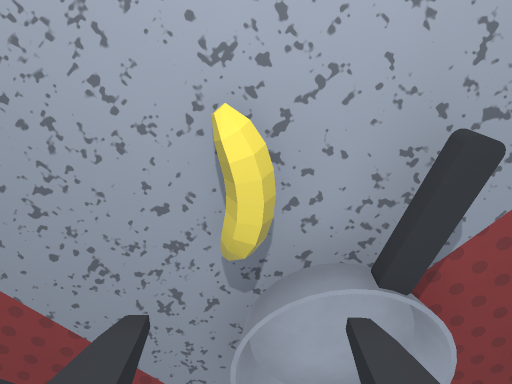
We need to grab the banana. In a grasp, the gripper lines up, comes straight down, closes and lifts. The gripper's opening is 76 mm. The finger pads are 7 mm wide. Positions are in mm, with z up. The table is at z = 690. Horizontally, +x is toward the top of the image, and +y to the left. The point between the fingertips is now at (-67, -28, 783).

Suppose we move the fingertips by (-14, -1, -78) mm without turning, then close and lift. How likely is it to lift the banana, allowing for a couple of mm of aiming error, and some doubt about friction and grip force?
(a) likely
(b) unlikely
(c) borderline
c

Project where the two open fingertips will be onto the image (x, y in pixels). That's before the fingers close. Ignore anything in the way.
(190, 240) and (312, 242)

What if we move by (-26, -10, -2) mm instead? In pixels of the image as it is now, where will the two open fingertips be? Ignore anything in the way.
(184, 363) and (363, 365)

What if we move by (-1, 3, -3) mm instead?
(144, 315) and (336, 317)

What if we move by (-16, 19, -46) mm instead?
(143, 276) and (285, 278)

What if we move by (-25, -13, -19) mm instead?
(197, 329) and (358, 331)
